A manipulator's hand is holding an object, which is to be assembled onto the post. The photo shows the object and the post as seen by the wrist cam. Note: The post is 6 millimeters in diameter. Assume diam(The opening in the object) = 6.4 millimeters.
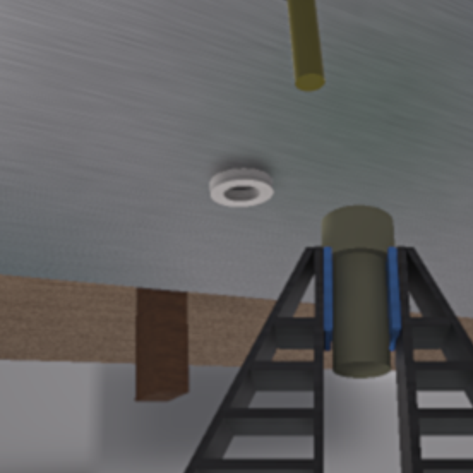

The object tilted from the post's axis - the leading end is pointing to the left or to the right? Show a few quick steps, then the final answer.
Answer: Leading end at (357, 222)
20 mm back along its center line: (360, 317)
If it were straight, that would be at (369, 320)
The difference has a component of 9.2 px to the left
At about 5.38 px/mm, that's 9.2 / 5.38 = 1.7 mm
Its back end leans asin(1.7 / 20) = 5° that way, so its leading end points to the right
Answer: Right

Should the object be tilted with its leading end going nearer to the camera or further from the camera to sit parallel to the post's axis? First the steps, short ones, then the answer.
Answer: If it were straight, the object would be seen about 68° from end-on
It's seen about 61° from end-on
Its back end leans 68 - 61 = 7° nearer to the camera, so its leading end points further from the camera
Answer: Nearer

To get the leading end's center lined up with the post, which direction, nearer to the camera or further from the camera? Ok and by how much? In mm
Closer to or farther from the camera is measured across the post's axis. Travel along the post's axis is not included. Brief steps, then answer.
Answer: Leading end at (357, 222), post at (310, 82)
Gap along the axis ≈ 24.5 mm
Pushed straight on, it lands at (343, 117)
Its miss has a component of 37.9 px further from the camera
Scale that way ≈ 2.69 px/mm
Offset = 37.9 / 2.69 = 14.1 mm
Answer: 14.1 mm nearer

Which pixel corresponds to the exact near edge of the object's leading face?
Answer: (356, 204)

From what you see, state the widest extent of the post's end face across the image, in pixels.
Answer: 31

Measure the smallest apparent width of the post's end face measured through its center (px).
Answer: 17

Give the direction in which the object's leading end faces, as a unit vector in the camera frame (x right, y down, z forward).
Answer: [0.00, -0.87, 0.49]

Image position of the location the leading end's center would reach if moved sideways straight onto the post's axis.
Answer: (322, 196)
